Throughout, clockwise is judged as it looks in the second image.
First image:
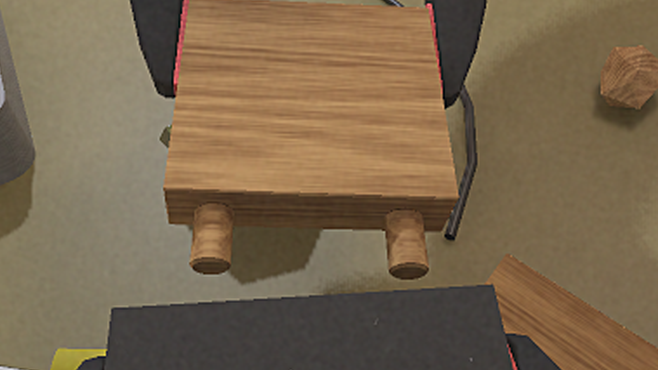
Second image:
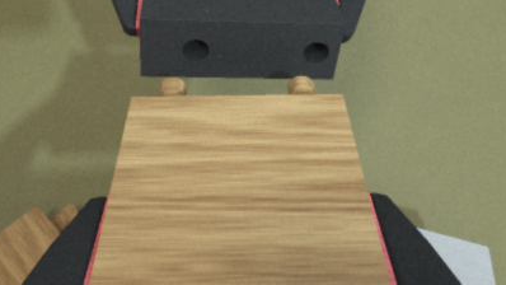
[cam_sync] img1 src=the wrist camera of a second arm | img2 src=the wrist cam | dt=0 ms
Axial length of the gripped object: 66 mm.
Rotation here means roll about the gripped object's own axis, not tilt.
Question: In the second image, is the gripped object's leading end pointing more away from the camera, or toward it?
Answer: away
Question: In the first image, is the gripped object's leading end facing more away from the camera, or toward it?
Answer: toward
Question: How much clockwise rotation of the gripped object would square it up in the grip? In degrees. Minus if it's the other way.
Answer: 0
